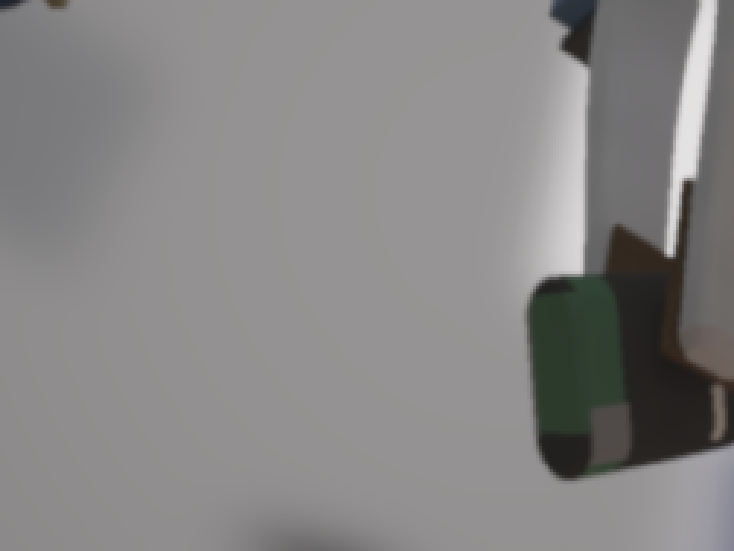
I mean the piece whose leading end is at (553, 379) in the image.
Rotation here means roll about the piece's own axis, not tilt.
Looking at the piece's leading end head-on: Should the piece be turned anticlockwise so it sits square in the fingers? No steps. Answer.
Yes
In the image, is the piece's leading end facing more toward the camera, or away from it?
Toward
